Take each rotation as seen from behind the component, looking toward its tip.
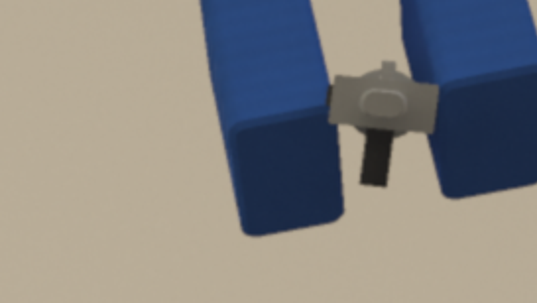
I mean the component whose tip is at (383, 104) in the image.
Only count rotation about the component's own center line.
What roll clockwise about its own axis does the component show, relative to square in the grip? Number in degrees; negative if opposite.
-17

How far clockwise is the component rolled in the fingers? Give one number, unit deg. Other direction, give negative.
-17

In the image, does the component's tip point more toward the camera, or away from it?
toward
